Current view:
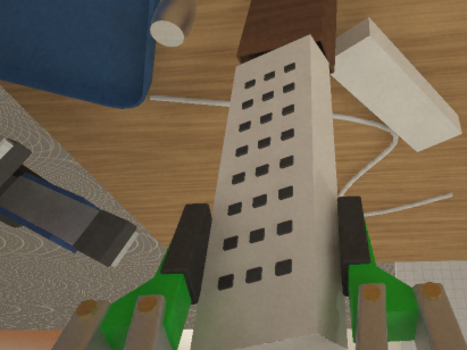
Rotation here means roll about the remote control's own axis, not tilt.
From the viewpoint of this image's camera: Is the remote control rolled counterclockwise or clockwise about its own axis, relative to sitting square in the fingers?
counterclockwise
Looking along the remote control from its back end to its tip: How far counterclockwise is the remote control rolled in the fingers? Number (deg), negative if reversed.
25
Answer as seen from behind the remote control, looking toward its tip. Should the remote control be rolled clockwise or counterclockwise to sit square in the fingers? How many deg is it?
clockwise, 25°
